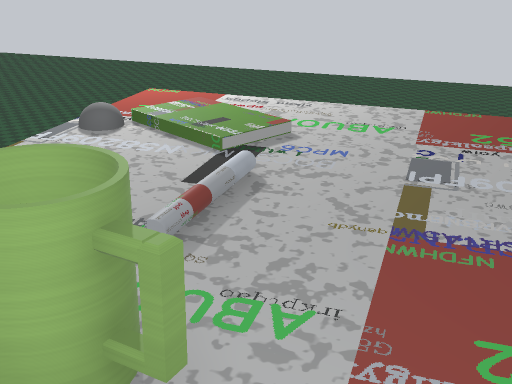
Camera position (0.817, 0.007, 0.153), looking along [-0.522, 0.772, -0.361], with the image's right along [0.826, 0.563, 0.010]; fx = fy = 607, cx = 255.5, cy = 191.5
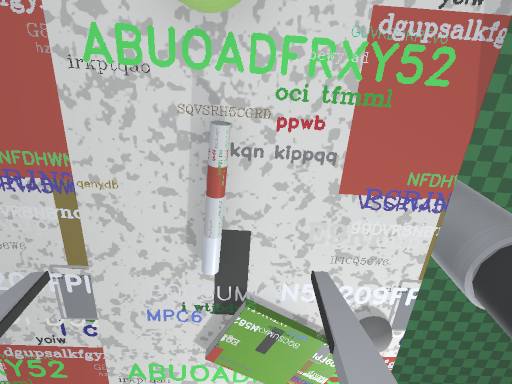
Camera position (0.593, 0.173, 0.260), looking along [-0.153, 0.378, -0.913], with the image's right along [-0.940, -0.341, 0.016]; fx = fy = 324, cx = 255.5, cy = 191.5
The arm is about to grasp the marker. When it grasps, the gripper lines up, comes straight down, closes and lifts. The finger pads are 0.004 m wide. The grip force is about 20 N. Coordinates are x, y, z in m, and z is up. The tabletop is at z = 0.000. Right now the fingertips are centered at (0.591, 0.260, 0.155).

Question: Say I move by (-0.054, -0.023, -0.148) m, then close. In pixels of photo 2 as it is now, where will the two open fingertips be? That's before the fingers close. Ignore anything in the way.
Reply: (224, 154) and (351, 155)

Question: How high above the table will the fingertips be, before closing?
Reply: 0.007 m

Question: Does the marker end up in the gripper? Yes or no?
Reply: No

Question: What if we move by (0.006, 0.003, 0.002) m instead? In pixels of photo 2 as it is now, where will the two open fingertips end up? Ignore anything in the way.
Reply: (29, 280) and (295, 280)

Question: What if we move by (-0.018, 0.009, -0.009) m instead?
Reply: (101, 288) and (337, 287)
